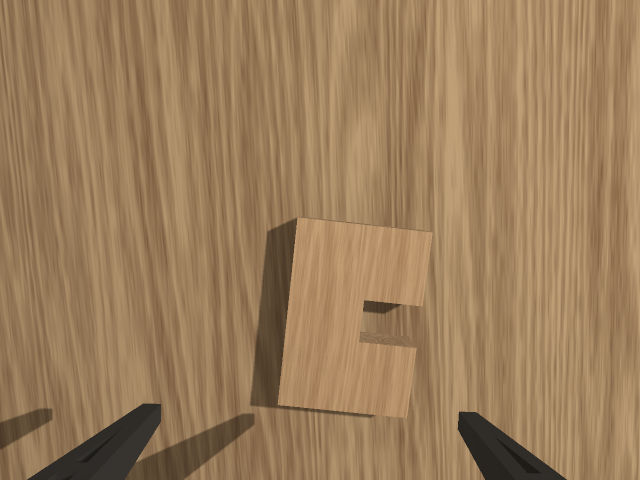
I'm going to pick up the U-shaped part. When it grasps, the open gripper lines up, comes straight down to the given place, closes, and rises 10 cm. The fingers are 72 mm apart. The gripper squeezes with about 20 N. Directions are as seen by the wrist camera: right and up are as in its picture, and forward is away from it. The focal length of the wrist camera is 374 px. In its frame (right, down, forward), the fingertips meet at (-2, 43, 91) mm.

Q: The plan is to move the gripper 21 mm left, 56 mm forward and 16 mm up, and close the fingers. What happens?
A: A finger hits the U-shaped part on the way in.

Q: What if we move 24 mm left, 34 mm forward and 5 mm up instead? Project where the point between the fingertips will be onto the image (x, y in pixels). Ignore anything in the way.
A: (239, 353)

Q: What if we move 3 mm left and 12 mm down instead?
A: (299, 465)
